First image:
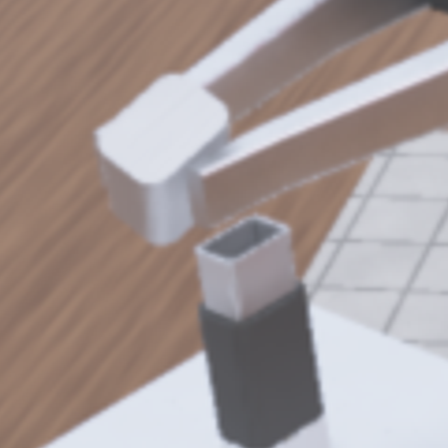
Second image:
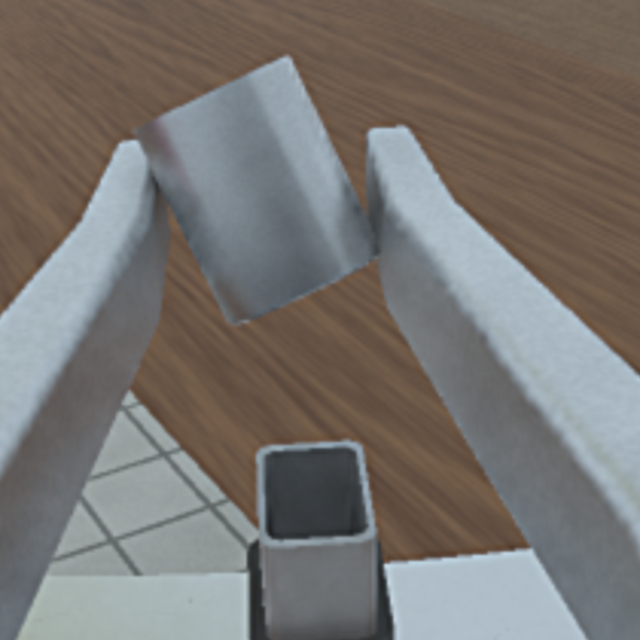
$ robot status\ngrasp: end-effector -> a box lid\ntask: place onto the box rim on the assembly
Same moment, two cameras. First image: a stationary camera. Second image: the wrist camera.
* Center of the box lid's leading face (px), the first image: [173, 192]
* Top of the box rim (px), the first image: [242, 239]
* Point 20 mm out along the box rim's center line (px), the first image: [230, 163]
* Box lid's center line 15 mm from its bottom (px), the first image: [167, 154]
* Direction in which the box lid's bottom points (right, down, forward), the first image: [0.05, 0.47, 0.88]
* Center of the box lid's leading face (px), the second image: [305, 276]
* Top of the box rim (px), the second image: [313, 491]
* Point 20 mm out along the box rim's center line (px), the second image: [306, 347]
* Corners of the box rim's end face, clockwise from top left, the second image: [256, 446], [361, 439], [377, 540], [259, 548]
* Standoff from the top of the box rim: 20.2 mm
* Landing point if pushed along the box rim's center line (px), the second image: [311, 412]
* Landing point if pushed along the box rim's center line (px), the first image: [186, 269]

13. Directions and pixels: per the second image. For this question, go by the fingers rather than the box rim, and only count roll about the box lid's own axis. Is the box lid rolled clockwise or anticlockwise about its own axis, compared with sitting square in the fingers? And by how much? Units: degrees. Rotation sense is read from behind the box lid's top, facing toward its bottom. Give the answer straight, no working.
4 degrees clockwise

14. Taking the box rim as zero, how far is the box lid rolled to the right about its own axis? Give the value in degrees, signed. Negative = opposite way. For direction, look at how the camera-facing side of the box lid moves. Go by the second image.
0

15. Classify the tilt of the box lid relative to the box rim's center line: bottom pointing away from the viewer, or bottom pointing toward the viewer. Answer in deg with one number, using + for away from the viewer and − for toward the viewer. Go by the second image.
-18

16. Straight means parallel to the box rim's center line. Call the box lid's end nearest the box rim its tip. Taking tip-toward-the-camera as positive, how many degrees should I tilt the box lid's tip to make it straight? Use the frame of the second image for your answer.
-18 degrees

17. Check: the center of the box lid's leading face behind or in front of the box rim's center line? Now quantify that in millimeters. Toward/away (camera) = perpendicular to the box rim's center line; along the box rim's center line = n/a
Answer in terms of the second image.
17.1 mm behind

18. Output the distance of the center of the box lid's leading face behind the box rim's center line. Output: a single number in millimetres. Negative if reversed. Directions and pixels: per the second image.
17.1

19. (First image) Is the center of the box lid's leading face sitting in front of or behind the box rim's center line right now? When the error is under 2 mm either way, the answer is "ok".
In front

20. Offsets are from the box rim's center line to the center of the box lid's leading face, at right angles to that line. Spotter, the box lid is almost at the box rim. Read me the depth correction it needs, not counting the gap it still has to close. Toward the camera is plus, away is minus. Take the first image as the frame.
-9.9 mm

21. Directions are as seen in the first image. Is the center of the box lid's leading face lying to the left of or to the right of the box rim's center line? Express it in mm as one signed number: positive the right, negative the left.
-13.9

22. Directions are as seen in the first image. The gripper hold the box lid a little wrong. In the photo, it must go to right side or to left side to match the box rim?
Right side
